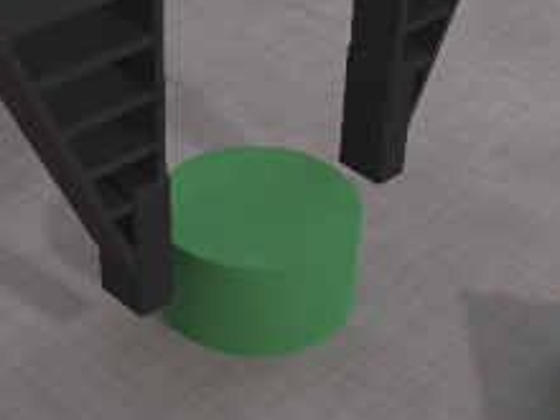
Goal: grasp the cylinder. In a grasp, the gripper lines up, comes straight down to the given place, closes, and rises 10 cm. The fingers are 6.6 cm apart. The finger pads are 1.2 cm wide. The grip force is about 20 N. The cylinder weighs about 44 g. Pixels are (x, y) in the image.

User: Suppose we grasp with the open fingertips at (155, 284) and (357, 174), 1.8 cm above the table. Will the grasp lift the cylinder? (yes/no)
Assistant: yes
